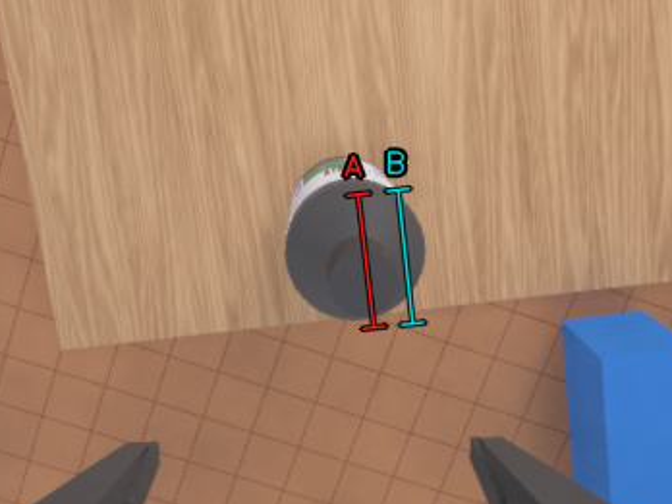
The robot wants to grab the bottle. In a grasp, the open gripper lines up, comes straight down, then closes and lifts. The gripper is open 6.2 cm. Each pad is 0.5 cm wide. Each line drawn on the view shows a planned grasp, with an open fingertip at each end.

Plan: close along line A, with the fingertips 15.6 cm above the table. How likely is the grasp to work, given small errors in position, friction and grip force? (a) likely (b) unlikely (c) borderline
a
